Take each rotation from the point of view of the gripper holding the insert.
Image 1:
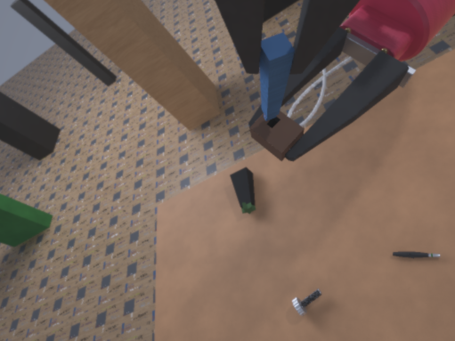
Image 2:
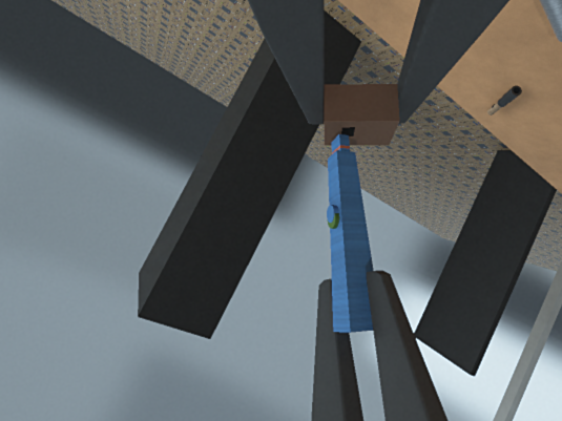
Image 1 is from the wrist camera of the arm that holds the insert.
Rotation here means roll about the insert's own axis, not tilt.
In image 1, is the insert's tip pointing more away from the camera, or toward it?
Away

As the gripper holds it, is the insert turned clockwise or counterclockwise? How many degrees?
Counterclockwise, 24°

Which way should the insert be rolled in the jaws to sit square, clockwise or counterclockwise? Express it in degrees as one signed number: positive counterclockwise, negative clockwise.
-24
